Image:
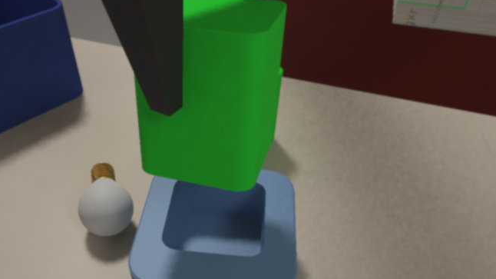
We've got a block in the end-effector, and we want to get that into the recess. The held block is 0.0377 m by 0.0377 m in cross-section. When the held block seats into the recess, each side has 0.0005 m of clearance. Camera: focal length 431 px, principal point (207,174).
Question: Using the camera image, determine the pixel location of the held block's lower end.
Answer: (209,153)
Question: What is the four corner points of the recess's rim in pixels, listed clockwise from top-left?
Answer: (176,175), (266,182), (263,258), (158,248)
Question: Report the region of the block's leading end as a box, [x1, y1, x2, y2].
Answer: [135, 120, 274, 195]
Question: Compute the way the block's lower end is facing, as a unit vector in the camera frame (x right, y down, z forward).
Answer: [-0.01, 0.83, 0.56]
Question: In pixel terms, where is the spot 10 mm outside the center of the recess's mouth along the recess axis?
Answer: (216,195)
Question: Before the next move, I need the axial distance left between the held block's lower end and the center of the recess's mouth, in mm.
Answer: 32.5
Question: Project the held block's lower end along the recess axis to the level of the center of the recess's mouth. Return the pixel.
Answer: (210,214)
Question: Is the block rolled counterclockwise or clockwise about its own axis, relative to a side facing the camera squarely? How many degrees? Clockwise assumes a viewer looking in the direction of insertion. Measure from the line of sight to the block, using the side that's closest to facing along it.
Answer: 17 deg clockwise
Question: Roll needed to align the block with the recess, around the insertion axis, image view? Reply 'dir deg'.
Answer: ccw 11
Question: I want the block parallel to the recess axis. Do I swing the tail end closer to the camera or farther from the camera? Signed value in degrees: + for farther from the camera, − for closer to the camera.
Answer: -10
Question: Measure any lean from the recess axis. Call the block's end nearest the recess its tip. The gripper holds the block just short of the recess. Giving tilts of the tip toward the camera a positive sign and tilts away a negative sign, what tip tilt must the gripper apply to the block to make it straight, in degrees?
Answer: -10°
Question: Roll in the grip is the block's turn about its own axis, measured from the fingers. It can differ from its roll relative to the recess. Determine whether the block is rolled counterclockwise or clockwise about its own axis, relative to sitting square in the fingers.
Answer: counterclockwise
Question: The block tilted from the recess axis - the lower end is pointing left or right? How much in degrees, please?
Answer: 1 deg left
